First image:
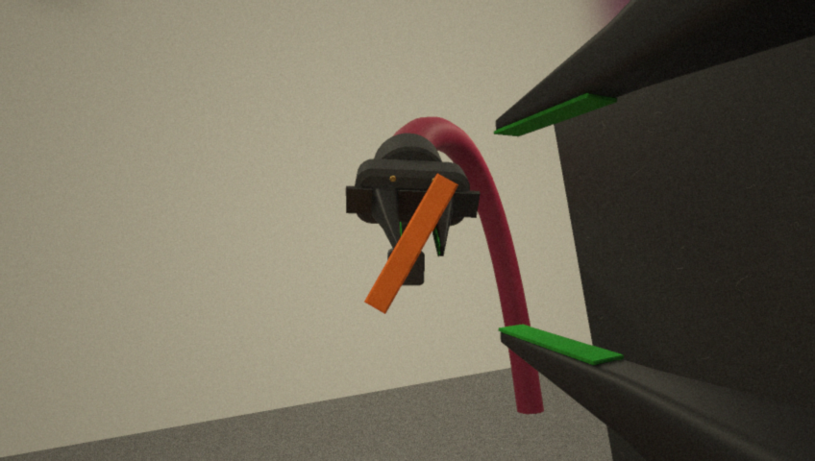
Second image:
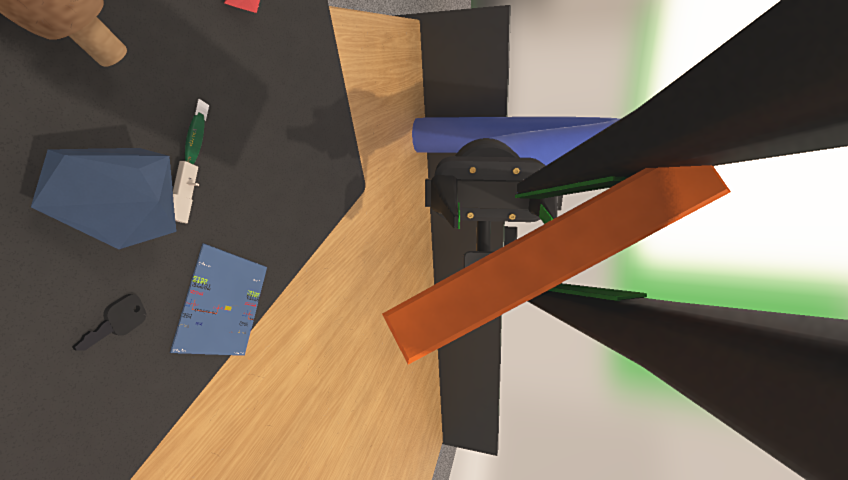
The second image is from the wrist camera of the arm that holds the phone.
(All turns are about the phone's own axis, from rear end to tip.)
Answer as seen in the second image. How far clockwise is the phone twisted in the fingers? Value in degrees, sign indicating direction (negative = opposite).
-28
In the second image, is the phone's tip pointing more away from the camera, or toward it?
Away
